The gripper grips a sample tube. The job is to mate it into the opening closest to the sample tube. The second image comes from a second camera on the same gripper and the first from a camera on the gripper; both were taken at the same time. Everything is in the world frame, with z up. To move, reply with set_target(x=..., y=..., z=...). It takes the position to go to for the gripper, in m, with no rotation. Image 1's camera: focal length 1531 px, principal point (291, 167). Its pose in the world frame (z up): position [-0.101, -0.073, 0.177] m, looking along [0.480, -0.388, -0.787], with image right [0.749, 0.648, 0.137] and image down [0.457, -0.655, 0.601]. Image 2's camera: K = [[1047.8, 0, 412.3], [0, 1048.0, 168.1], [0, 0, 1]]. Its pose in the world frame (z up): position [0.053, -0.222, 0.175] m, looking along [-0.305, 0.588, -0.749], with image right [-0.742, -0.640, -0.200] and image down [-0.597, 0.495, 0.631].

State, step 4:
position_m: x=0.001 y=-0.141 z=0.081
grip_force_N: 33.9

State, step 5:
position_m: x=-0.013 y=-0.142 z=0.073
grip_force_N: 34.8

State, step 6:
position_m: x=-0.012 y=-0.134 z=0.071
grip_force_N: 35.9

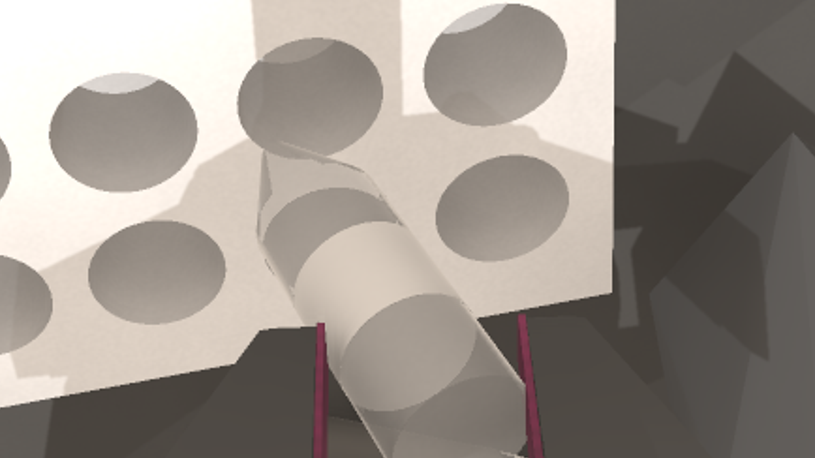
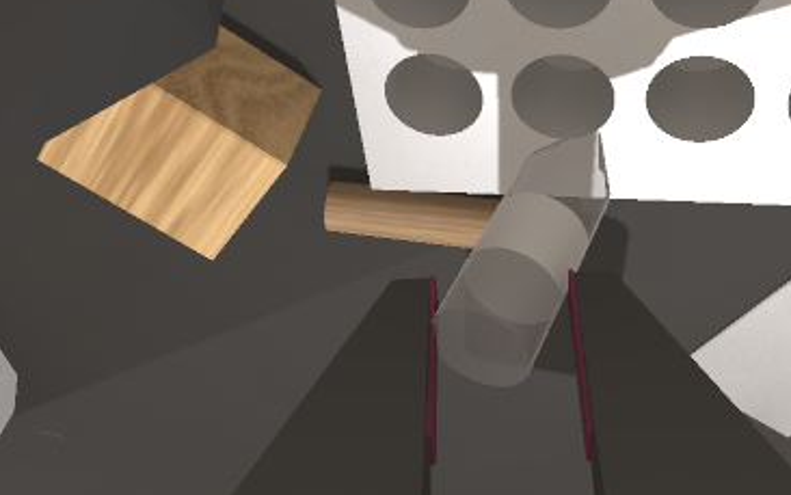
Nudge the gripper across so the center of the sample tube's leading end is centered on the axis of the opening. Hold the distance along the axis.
set_target(x=-0.008, y=-0.130, z=0.071)
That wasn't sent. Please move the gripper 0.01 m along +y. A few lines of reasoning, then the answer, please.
Now at x=-0.012 y=-0.134 z=0.071
Move by x=0.000 y=0.010 z=0.000
x: -0.012 + 0.000 = -0.012
y: -0.134 + 0.010 = -0.124
z: 0.071 + 0.000 = 0.071
Answer: set_target(x=-0.012, y=-0.124, z=0.071)
